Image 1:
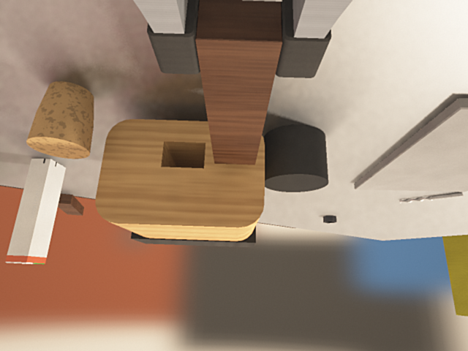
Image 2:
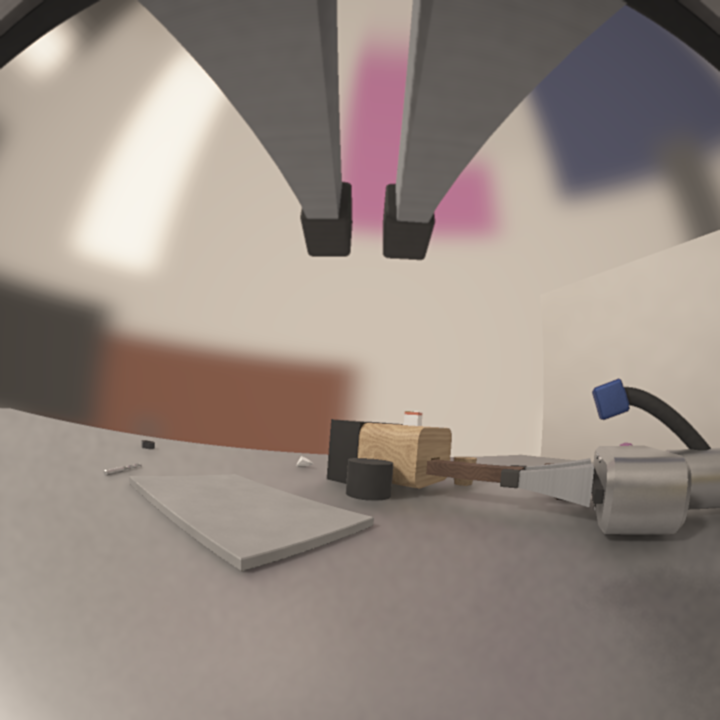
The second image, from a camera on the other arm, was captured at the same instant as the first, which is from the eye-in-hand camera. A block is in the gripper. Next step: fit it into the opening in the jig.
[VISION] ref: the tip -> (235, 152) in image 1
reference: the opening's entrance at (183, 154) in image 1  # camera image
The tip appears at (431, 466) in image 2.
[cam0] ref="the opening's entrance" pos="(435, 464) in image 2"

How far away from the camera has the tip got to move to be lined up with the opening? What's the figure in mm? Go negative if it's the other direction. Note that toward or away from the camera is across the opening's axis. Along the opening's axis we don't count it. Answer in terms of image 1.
7.1

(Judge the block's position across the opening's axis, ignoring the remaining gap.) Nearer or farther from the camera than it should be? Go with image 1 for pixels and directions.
nearer

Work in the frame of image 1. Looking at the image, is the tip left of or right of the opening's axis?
right
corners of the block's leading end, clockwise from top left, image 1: (215, 141), (255, 142), (255, 165), (214, 163)
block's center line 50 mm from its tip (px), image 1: (237, 94)
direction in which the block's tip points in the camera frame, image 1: [-0.01, 0.31, 0.95]
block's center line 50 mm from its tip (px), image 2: (485, 472)
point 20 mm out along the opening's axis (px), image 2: (454, 466)
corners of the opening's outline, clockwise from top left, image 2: (430, 458), (439, 456), (438, 470), (429, 472)
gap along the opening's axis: 7.7 mm
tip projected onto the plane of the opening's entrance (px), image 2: (423, 465)
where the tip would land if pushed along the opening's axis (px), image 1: (234, 158)
